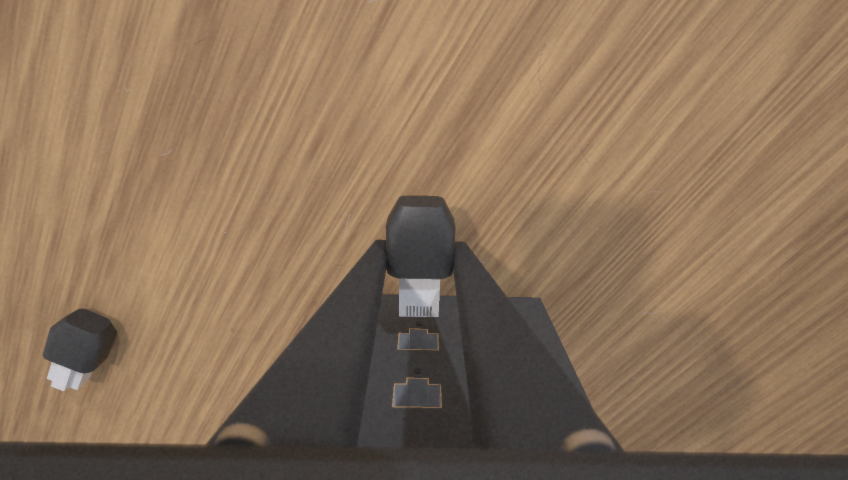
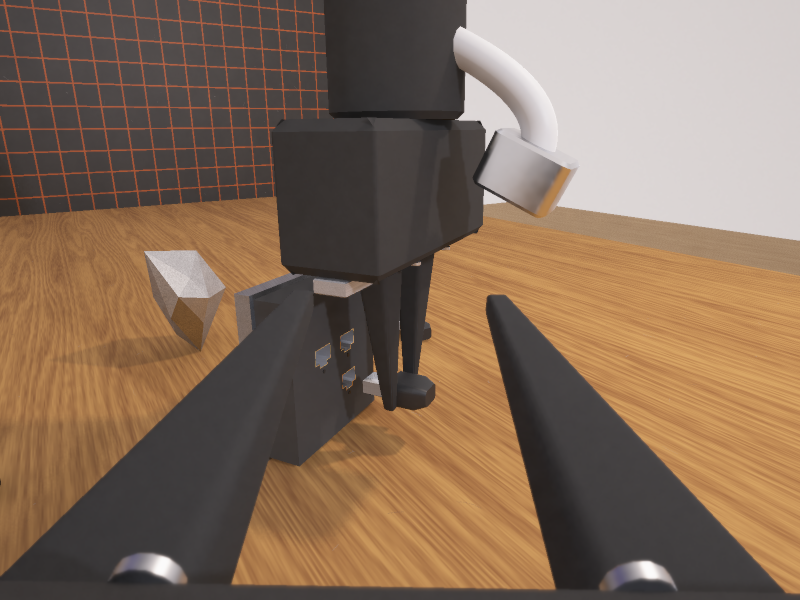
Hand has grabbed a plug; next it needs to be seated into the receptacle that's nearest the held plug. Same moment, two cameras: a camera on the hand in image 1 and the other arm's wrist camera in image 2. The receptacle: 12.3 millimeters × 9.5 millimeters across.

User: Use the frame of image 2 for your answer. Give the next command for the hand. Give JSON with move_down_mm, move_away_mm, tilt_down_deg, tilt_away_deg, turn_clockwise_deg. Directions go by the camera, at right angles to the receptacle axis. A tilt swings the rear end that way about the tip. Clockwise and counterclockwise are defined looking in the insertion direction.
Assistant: {"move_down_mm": -0.2, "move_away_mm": -0.1, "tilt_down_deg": 0, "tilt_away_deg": 0, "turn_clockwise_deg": 0}
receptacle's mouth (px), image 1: (418, 341)
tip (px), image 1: (418, 310)
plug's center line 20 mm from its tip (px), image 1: (420, 252)
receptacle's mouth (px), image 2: (348, 377)
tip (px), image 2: (368, 381)
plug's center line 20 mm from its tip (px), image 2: (402, 389)
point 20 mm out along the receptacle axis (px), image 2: (382, 384)
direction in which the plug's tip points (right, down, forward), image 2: [-0.90, -0.12, 0.42]
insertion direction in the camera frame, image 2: [-0.90, -0.12, 0.42]
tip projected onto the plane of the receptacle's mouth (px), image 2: (348, 377)
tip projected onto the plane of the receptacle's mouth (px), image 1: (418, 340)
